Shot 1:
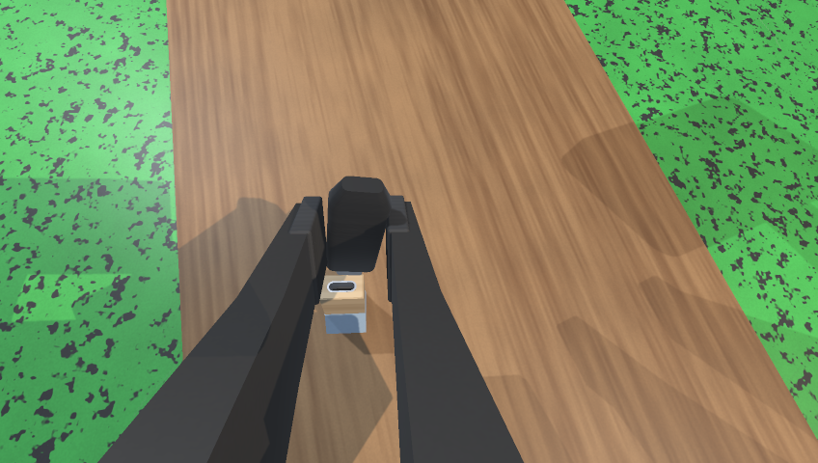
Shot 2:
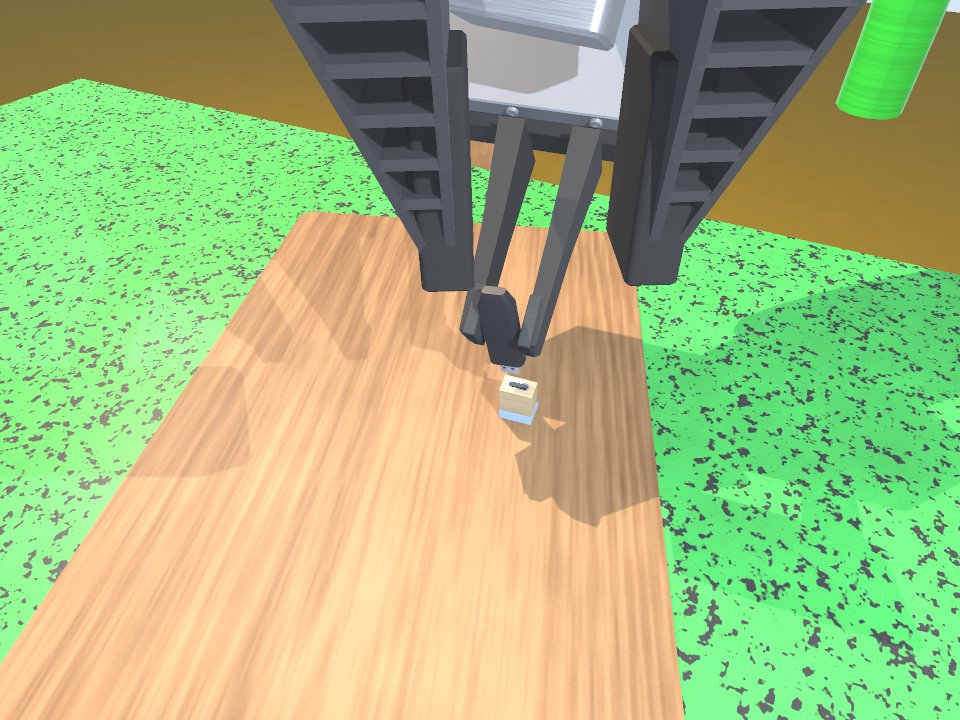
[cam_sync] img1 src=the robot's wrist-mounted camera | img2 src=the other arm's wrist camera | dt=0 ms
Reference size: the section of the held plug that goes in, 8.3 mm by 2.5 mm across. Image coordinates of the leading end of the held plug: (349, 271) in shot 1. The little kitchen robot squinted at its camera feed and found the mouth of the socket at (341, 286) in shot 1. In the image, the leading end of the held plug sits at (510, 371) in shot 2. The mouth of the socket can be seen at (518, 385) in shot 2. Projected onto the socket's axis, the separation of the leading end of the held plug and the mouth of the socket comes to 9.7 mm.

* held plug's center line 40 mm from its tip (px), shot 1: (360, 199)
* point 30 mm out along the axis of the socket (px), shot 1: (331, 243)
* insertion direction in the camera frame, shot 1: [-0.06, 0.52, 0.85]
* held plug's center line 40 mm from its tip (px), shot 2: (496, 301)
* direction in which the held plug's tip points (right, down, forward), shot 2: [0.17, 0.67, 0.73]
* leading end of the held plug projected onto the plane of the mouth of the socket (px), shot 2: (510, 385)
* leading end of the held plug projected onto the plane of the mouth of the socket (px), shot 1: (351, 284)
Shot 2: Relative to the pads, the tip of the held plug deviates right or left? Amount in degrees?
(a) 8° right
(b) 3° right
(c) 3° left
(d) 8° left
a
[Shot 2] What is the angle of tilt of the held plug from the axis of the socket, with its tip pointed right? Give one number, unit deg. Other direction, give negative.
8
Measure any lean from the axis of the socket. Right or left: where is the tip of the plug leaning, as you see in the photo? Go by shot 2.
right
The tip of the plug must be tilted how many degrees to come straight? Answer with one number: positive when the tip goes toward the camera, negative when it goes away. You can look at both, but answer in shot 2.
-3°
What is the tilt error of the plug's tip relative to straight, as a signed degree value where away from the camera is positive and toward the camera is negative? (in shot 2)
-3°
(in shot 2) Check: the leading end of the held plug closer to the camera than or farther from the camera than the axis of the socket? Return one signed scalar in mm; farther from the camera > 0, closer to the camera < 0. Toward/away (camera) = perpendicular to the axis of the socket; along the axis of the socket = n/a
0.1
